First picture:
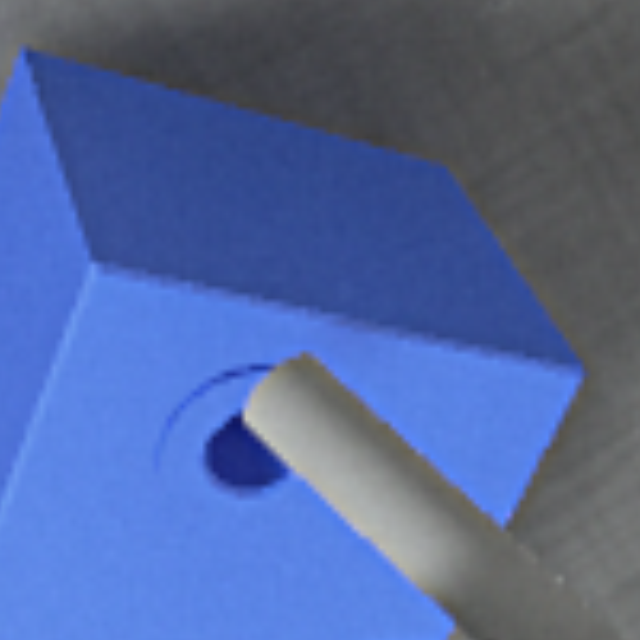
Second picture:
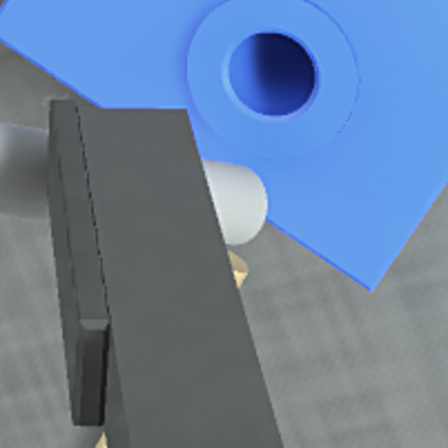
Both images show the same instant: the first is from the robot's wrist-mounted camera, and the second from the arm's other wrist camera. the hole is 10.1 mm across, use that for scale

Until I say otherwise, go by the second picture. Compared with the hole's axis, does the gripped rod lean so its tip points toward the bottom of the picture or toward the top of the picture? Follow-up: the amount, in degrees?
17° down

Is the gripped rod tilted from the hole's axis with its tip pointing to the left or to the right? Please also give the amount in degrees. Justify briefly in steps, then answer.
Tip at [234, 204]
30 mm back along its center line: [50, 175]
If it were straight, that would be at [159, 292]
The difference has a component of 124.4 px to the left
At about 9.92 px/mm, that's 124.4 / 9.92 = 12.5 mm
Its rear end leans asin(12.5 / 30) = 25° that way, so its tip points to the right
So: 25° right

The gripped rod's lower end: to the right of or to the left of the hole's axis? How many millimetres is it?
1.8 mm left

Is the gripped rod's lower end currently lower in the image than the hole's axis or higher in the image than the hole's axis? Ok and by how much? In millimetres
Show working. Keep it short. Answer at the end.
Tip at [234, 204], hole at [270, 75]
Gap along the axis ≈ 8.8 mm
Pushed straight in, it lands at [251, 183]
Its miss has a component of 110.0 px toward the bottom of the picture
Scale that way ≈ 8.34 px/mm
Offset = 110.0 / 8.34 = 13.2 mm
So: 13.2 mm lower
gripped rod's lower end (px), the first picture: [281, 391]
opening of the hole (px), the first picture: [258, 452]
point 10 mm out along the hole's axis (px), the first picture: [282, 513]
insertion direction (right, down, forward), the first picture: [-0.37, -0.55, 0.75]
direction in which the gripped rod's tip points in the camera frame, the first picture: [-0.71, -0.60, 0.36]
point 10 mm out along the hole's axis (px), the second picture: [250, 93]
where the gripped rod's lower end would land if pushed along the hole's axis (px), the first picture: [259, 341]

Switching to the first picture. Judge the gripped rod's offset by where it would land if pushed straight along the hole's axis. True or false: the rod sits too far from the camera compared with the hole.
False

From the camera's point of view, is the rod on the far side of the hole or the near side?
The near side

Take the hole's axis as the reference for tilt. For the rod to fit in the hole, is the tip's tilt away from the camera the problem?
No

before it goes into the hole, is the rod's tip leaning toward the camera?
yes
